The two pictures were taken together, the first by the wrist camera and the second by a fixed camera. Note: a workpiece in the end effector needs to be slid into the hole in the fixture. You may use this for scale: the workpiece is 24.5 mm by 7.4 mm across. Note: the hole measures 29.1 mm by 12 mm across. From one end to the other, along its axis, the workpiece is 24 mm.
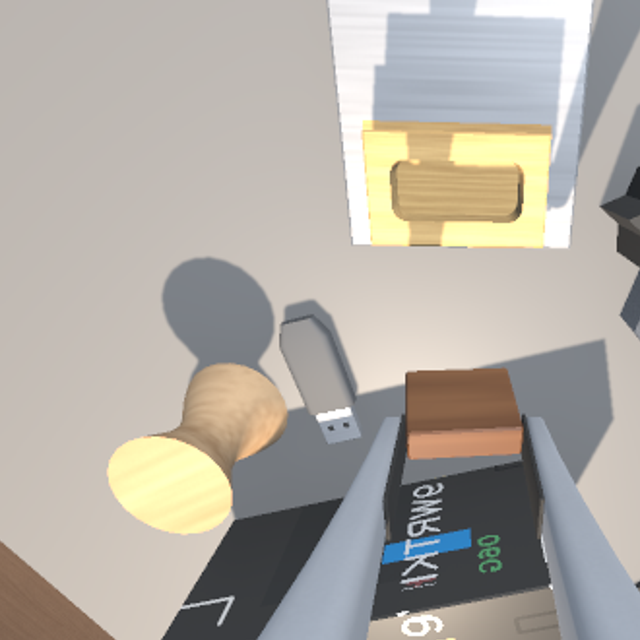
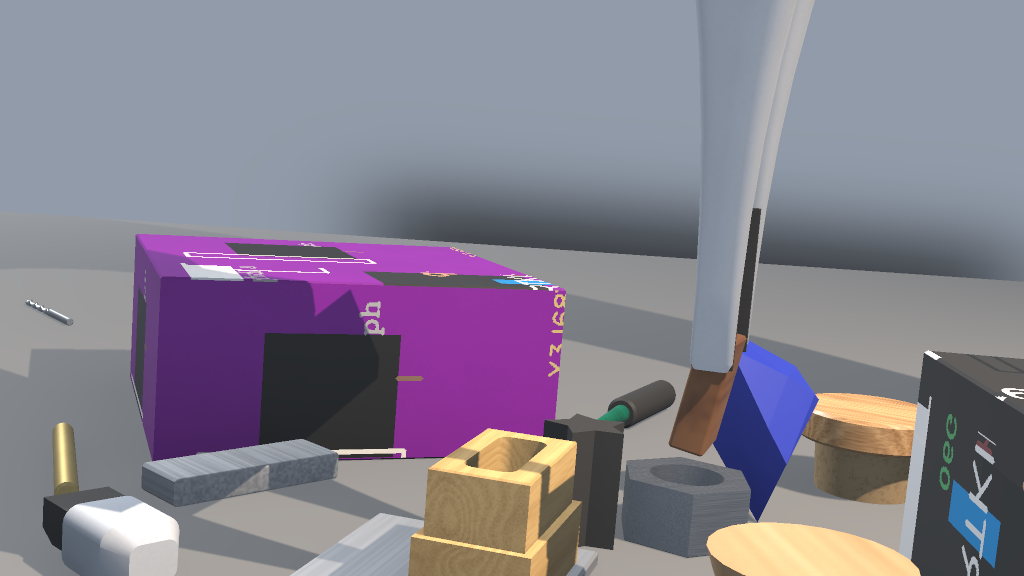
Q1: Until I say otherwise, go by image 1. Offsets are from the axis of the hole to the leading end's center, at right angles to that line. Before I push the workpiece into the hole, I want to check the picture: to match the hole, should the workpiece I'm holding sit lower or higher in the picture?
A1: higher
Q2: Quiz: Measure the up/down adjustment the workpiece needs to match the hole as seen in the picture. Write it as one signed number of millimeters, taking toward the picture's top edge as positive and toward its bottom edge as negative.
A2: +41 mm
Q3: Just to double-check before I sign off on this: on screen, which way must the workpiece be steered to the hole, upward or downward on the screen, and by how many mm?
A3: Upward, 41 mm
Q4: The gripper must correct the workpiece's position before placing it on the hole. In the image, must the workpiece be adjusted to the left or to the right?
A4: To the right
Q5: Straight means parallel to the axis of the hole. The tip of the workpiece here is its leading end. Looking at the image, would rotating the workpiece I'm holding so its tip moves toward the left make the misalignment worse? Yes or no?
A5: Yes
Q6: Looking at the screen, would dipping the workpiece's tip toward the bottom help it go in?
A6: Yes
